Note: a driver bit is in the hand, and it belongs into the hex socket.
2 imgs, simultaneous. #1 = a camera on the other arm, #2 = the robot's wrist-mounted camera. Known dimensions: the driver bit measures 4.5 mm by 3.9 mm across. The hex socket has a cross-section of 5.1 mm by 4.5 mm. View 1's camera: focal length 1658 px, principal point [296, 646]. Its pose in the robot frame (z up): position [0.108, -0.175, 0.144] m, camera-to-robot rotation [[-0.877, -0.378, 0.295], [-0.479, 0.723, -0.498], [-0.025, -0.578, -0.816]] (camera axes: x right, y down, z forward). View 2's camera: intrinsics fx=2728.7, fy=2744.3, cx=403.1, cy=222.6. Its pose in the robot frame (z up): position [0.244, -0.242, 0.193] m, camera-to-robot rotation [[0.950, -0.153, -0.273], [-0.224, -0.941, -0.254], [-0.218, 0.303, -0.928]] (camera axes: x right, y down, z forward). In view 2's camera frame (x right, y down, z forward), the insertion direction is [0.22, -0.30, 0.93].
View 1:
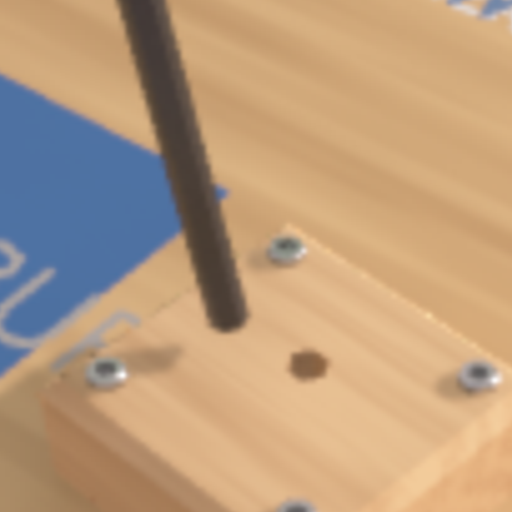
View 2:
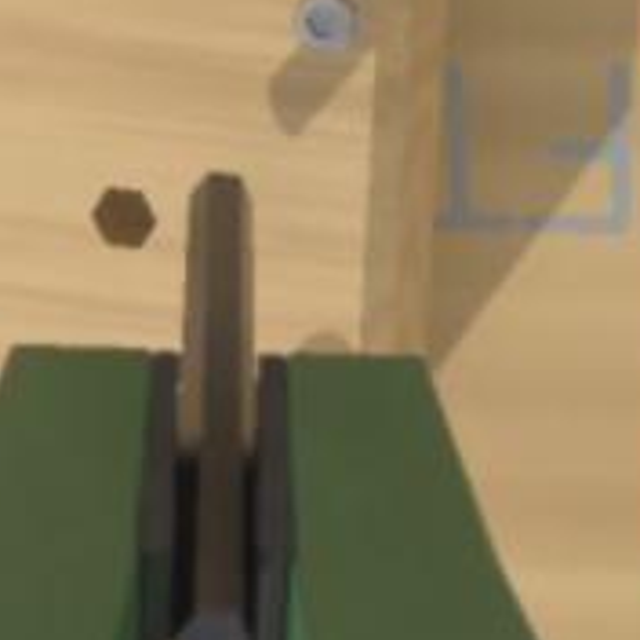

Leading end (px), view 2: [220, 197]
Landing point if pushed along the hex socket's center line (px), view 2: [233, 184]
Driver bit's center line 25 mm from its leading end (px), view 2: [218, 333]

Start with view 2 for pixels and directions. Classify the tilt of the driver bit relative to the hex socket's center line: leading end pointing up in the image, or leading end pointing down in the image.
Up

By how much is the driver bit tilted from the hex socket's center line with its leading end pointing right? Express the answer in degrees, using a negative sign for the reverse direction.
-15.9

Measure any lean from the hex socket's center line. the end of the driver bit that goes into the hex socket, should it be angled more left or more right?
right

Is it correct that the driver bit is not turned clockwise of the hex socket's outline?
No
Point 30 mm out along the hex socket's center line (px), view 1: [301, 136]
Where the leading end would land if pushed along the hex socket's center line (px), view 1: [232, 345]

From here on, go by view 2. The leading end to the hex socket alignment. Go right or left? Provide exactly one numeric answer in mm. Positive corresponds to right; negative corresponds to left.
-8.3
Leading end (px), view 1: [230, 324]

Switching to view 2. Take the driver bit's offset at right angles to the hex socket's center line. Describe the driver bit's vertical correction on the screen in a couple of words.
Move it down

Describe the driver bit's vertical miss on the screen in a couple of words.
Too far up
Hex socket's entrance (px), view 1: [307, 365]
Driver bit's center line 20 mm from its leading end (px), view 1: [183, 154]
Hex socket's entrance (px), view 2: [123, 218]
